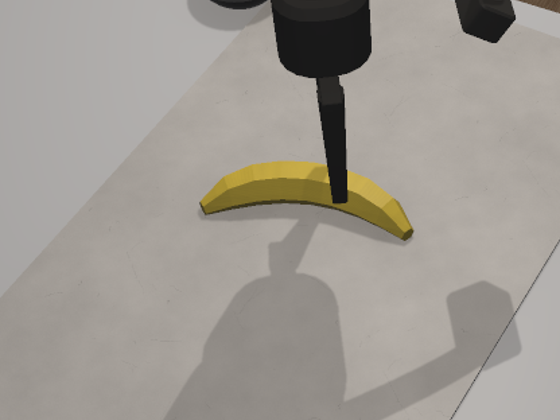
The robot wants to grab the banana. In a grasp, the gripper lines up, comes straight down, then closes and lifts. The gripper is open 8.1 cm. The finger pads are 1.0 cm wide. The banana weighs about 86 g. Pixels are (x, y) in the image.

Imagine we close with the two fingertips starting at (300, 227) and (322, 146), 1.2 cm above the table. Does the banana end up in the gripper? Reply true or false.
true
